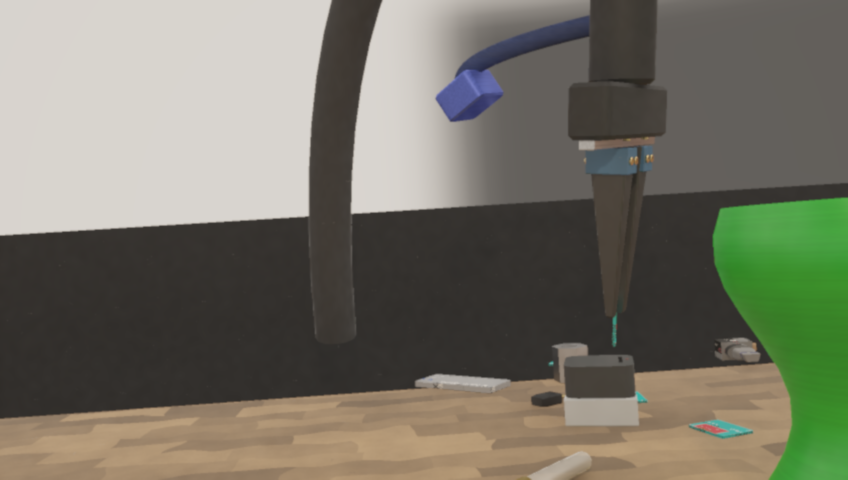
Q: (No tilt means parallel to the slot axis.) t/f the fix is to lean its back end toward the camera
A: false
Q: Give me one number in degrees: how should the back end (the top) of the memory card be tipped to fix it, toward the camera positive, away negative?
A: -8°
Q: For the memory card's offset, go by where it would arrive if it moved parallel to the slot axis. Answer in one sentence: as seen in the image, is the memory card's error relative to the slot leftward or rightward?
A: Its error is leftward.
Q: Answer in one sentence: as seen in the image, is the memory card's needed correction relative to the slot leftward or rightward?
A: Its needed correction is rightward.
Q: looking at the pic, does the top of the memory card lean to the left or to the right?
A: right
